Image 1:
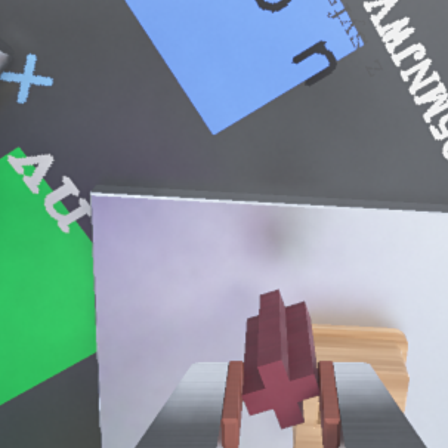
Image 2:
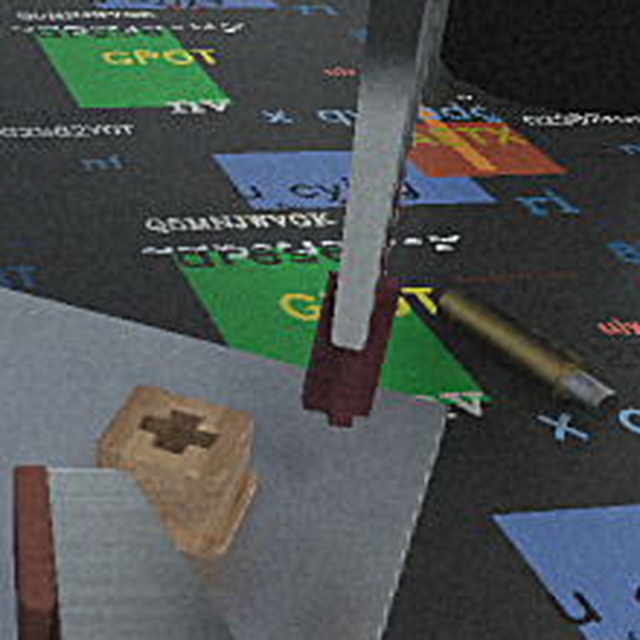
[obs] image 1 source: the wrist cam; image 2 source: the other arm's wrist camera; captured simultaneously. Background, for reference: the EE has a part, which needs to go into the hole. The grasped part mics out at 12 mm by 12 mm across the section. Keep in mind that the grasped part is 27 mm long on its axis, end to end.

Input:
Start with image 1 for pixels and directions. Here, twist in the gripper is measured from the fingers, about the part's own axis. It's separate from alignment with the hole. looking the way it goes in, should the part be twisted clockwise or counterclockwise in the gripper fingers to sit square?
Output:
clockwise
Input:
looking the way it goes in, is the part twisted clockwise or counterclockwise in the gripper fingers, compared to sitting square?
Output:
counterclockwise
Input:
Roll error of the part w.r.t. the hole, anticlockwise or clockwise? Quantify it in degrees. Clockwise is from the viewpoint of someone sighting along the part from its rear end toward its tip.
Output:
anticlockwise, 21 degrees
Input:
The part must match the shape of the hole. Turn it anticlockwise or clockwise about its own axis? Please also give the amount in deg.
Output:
clockwise, 21 degrees
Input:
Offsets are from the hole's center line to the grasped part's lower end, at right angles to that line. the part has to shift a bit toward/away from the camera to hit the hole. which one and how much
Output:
away, 26.9 mm
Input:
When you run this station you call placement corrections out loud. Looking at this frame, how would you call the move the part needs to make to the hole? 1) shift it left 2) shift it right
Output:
2
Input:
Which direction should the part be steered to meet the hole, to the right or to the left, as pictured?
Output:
It should be steered to the right.
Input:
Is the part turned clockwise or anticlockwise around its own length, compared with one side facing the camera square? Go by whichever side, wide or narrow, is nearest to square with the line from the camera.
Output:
anticlockwise
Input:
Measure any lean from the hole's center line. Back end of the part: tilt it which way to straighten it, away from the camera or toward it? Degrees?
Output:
Away from the camera, 3°
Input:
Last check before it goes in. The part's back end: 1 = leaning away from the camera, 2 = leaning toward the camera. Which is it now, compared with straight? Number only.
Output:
2
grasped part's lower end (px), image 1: [278, 318]
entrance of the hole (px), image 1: [350, 416]
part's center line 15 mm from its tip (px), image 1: [280, 356]
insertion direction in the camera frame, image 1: [0.00, -0.35, 0.94]
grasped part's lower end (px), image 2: [334, 407]
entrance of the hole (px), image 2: [177, 428]
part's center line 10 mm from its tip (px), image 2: [345, 362]
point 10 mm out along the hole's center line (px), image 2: [182, 381]
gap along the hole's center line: 2.7 mm
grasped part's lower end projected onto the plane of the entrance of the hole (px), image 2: [332, 419]
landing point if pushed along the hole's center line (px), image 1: [278, 311]
